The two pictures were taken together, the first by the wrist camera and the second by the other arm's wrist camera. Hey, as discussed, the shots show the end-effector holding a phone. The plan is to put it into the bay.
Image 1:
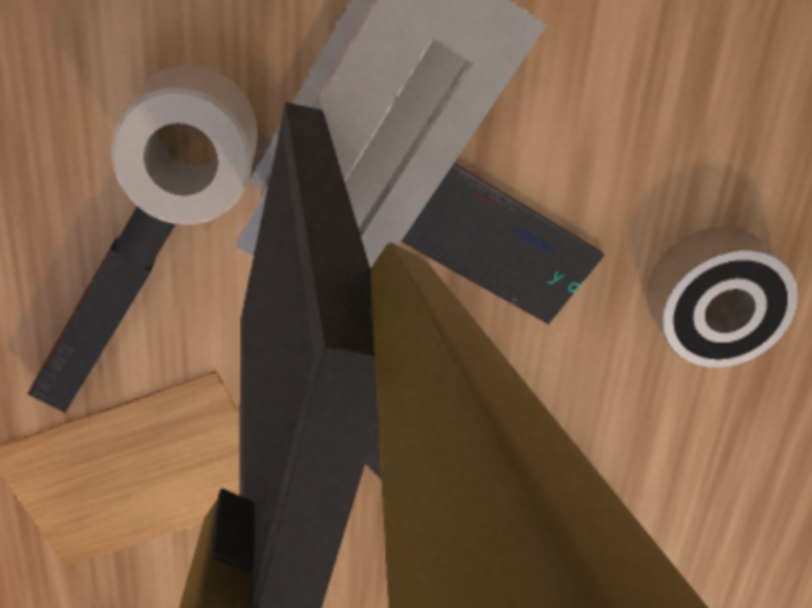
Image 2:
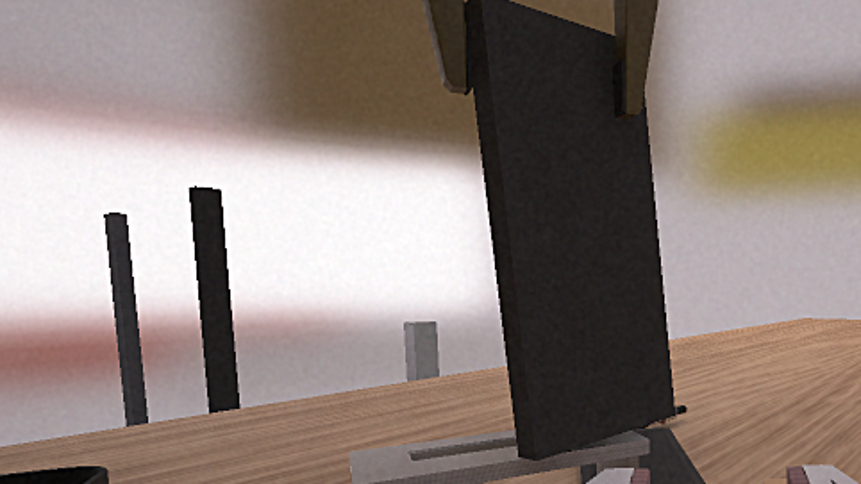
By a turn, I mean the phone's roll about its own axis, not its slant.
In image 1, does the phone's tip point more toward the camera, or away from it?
away
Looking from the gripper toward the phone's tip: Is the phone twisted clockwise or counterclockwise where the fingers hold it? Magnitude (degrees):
counterclockwise, 17.0°
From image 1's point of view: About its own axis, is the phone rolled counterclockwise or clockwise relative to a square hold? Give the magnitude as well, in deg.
counterclockwise, 17.0°
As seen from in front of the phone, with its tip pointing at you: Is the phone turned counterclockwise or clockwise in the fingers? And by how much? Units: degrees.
clockwise, 17.0°
